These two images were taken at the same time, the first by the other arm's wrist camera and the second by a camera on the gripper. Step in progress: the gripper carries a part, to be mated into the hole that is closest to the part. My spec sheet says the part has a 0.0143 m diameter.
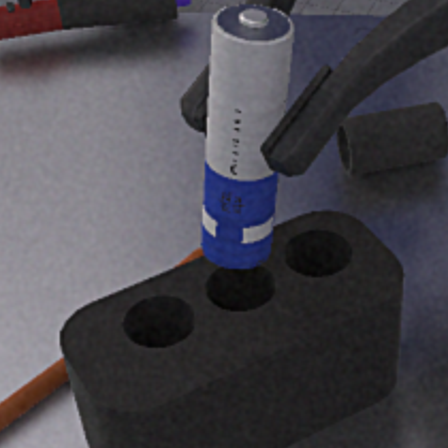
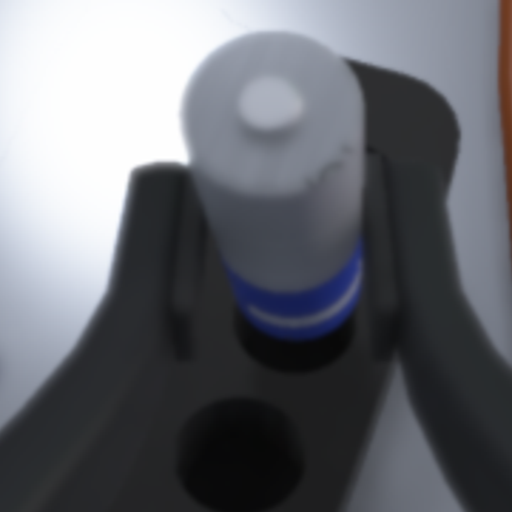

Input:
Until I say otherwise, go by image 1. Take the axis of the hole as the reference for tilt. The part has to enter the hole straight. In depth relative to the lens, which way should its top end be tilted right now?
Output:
Toward the lens
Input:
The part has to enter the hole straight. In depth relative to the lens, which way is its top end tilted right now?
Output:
Away from the lens
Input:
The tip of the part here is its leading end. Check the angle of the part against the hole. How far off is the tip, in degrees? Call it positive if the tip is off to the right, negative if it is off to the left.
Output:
-8°
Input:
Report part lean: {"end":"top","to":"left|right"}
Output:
{"end":"top","to":"right"}
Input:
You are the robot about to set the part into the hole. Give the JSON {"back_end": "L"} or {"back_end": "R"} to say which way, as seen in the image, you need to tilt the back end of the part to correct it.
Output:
{"back_end": "L"}
